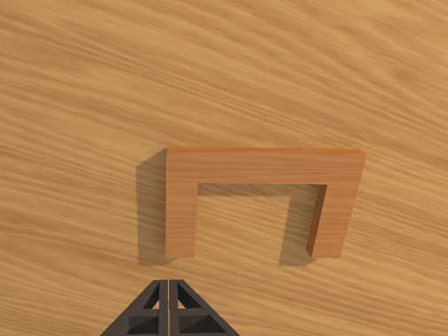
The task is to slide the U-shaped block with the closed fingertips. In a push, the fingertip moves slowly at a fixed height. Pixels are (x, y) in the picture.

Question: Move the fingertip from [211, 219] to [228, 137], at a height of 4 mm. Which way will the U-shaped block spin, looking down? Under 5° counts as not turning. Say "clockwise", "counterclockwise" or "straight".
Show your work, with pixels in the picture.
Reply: In the picture, it goes mostly up.
The center of mass is at [259, 192].
The push's line passes left of the center of mass.
Pushing up, left of the center of mass, turns it clockwise.
Answer: clockwise
